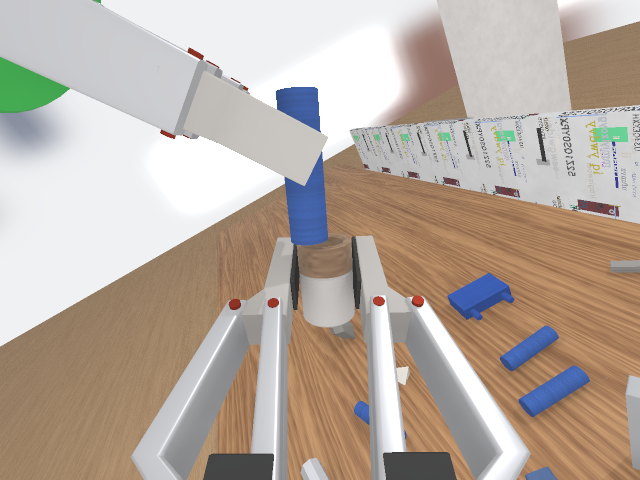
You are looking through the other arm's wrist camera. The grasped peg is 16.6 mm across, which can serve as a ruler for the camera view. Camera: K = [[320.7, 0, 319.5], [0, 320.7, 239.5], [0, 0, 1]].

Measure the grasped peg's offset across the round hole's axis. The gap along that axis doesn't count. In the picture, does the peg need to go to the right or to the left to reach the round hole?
It needs to go to the right.
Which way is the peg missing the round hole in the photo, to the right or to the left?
It's missing it to the left.
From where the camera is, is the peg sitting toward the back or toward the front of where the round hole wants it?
front
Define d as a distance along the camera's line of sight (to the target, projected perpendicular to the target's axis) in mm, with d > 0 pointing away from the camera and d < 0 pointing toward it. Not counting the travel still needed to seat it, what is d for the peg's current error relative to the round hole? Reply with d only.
-13.4
